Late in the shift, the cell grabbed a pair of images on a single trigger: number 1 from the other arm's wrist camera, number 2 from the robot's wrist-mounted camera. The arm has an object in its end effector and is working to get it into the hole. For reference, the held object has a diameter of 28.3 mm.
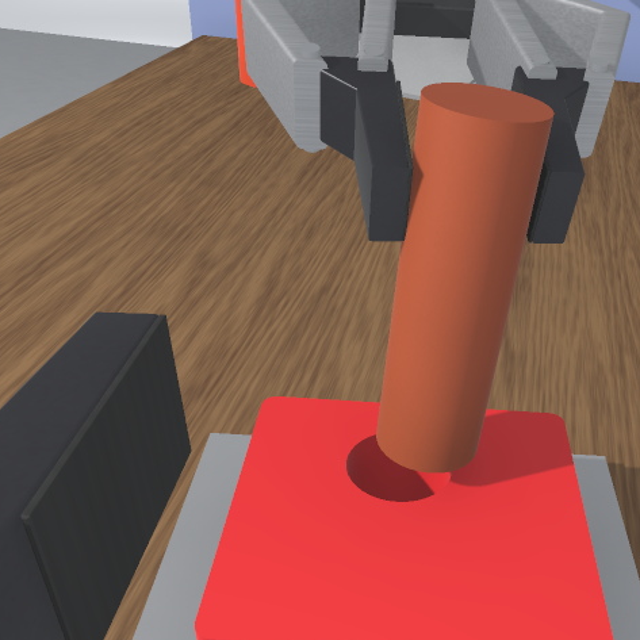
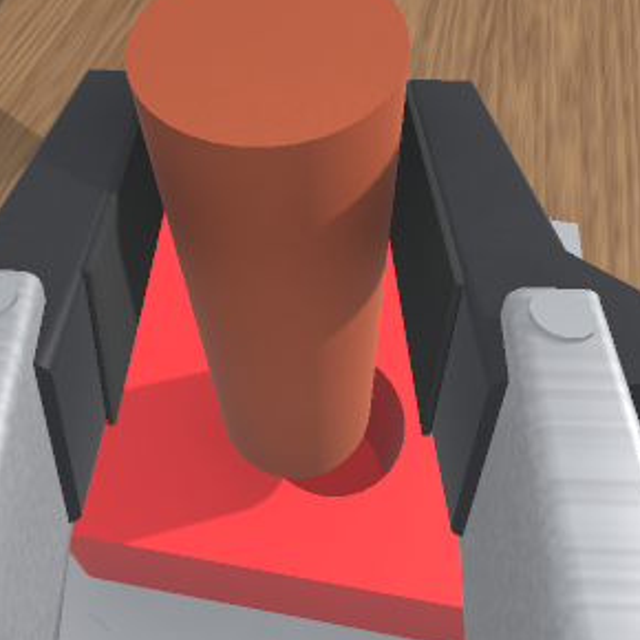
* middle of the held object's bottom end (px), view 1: (427, 439)
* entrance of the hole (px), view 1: (399, 464)
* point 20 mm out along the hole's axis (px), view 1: (403, 408)
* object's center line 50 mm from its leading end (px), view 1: (456, 276)
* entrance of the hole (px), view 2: (330, 417)
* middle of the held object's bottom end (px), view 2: (295, 401)
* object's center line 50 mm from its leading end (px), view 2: (284, 261)
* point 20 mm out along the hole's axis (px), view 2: (338, 375)
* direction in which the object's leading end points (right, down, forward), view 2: [0.06, 0.65, 0.76]
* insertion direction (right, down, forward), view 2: [-0.01, 0.66, 0.75]
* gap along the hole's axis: 8.7 mm
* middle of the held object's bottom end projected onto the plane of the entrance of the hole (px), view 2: (293, 418)
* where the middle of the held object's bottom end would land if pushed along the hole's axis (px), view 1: (424, 463)
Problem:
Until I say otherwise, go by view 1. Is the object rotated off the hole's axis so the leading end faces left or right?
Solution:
left
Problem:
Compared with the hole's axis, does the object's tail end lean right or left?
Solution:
right
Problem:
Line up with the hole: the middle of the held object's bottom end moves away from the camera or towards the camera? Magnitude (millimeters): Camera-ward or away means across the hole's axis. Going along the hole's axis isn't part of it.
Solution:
towards, 1.6 mm
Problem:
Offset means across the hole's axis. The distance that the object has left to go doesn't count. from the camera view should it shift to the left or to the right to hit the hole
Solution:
to the left
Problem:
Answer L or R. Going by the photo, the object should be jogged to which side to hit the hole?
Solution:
L
